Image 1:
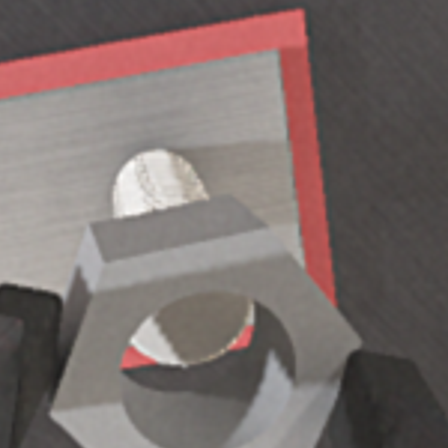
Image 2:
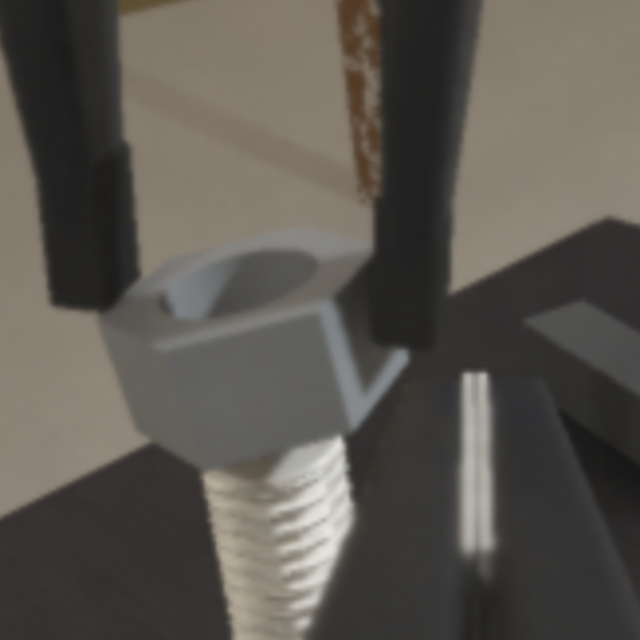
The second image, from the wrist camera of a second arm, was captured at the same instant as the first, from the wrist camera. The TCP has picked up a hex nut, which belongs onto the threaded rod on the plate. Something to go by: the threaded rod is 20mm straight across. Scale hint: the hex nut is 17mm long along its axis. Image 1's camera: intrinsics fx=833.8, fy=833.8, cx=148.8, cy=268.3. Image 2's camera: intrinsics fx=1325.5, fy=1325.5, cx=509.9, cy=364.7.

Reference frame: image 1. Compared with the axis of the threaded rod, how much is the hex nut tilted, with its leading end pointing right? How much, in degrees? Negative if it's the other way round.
-7
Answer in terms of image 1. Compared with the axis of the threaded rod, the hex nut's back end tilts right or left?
right
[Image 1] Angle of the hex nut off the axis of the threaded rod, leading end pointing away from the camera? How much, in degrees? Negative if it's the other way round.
-3
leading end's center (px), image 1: (178, 322)
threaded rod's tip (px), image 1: (185, 303)
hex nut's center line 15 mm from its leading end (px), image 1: (205, 369)
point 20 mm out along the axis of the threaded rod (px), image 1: (199, 359)
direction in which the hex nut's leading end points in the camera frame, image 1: [-0.17, -0.31, 0.94]
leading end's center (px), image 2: (274, 397)
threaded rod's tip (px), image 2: (270, 442)
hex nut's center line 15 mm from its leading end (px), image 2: (243, 296)
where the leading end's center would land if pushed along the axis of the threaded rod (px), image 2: (281, 440)
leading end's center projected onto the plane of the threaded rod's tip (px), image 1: (175, 305)
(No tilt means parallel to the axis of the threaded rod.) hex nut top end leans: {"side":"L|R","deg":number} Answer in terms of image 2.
{"side":"L","deg":7}
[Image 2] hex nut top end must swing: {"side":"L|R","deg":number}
{"side":"R","deg":7}
